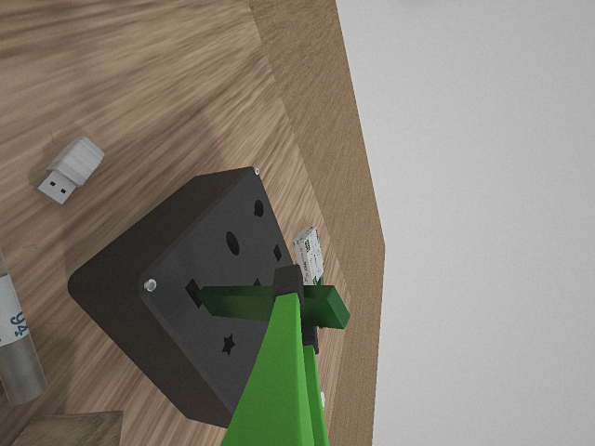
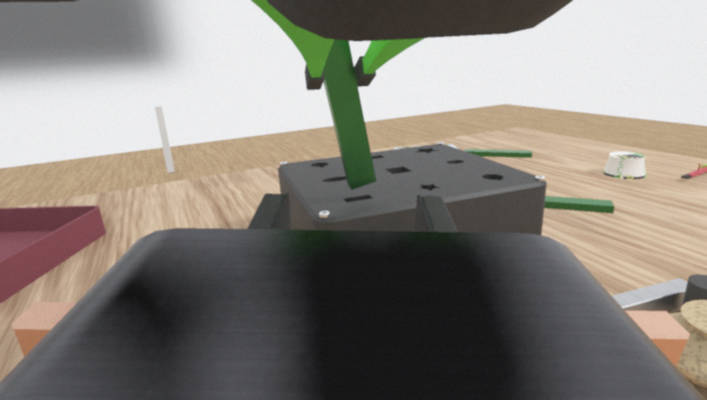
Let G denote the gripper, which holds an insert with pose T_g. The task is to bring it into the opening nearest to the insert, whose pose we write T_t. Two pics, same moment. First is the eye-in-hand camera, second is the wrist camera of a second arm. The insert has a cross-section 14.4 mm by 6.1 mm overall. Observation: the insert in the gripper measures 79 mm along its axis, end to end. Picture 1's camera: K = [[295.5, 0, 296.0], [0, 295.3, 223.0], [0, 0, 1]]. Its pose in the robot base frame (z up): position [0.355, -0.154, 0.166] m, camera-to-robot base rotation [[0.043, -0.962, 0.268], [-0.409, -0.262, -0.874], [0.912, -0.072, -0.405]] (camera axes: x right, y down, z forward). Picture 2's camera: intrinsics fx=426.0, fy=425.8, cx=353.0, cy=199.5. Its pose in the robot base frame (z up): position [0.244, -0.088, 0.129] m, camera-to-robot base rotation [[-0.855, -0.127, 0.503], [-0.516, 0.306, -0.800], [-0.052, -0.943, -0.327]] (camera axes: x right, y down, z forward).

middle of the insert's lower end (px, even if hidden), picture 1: (207, 300)
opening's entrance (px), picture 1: (195, 293)
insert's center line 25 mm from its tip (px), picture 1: (238, 302)
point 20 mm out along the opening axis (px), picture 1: (226, 294)
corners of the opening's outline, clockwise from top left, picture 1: (192, 278), (205, 298), (198, 308), (184, 288)
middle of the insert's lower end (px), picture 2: (362, 183)
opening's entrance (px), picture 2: (358, 198)
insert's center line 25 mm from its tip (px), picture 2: (353, 142)
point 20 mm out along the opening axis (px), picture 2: (356, 162)
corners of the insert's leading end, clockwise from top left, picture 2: (349, 185), (372, 177), (375, 181), (352, 189)
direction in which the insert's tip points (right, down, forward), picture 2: [0.19, 0.82, 0.54]
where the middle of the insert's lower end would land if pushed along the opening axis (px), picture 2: (363, 199)
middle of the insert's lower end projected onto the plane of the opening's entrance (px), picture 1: (193, 300)
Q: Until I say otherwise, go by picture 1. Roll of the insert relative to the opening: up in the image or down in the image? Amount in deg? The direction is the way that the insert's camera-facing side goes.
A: 2° up
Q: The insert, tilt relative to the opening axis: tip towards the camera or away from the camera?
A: away
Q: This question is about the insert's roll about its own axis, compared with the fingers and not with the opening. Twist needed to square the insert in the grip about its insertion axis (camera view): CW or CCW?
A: CW
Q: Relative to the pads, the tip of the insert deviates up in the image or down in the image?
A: down
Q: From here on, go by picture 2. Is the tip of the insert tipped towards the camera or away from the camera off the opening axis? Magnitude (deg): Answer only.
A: 14° away
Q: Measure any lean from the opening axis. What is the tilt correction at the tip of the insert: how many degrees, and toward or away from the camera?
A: 14° toward the camera
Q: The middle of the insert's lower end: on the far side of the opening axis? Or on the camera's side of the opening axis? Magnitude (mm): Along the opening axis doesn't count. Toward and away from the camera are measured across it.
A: 2 mm to the camera's side
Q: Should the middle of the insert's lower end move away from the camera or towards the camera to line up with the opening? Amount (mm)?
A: 2 mm away
